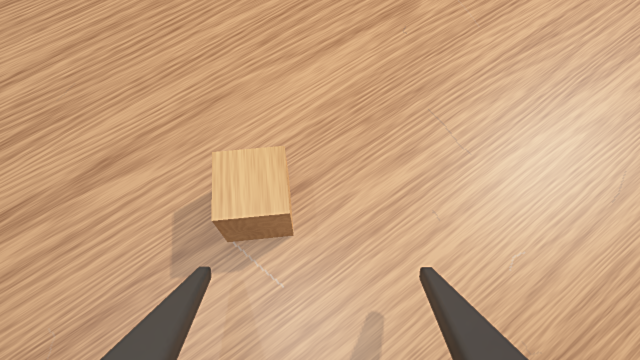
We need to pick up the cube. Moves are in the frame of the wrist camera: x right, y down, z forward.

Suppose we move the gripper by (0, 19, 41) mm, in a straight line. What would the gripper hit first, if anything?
The table
